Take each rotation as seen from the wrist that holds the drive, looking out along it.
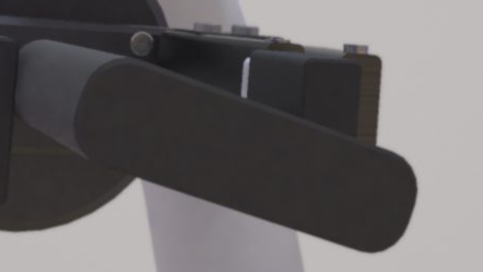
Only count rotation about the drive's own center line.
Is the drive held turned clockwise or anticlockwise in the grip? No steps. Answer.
anticlockwise
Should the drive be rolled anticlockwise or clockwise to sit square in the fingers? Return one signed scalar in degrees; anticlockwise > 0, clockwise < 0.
-15.8
